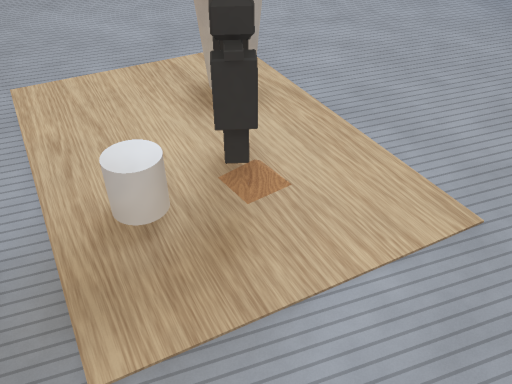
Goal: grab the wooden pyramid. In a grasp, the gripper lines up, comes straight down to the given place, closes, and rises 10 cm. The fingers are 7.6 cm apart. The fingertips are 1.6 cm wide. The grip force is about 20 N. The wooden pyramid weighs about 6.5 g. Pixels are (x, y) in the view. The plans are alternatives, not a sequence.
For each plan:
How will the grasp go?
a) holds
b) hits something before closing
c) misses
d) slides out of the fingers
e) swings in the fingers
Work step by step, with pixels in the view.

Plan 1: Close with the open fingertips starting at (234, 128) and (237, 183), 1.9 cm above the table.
Way in: clear.
Between the pads: nothing. They close 0.3 cm short of it.
Answer: c

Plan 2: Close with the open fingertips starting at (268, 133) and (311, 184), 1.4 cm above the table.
Way in: clear.
Between the pads: nothing. They close 1.1 cm short of it.
Answer: c
